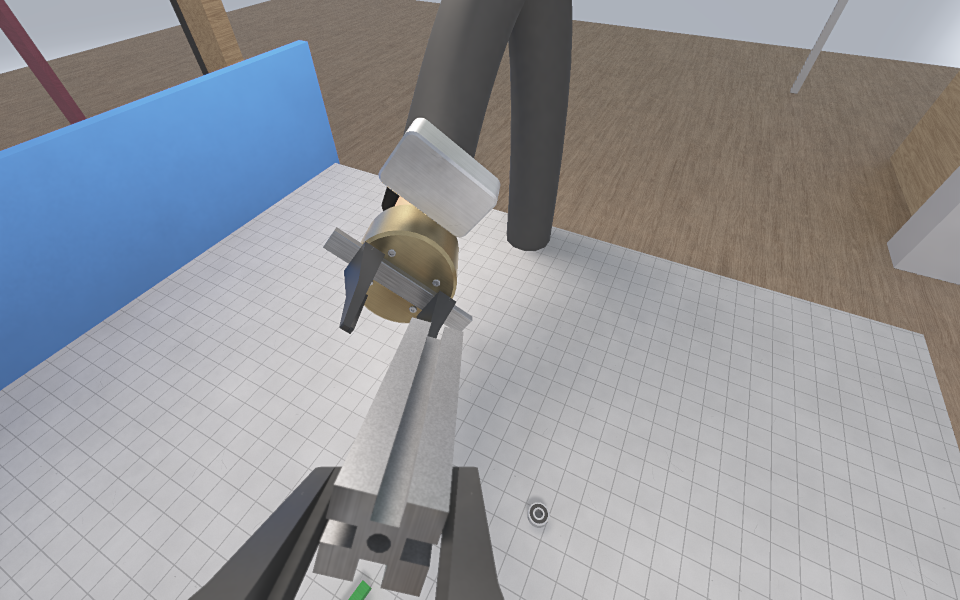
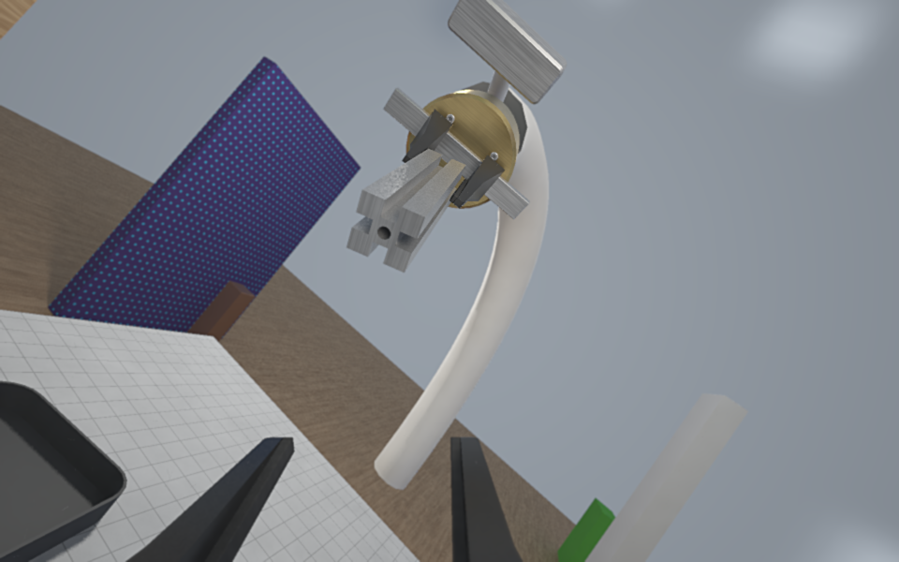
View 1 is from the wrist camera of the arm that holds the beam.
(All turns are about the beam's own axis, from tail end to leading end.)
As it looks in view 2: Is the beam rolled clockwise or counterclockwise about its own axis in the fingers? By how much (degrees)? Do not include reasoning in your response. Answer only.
17° counterclockwise
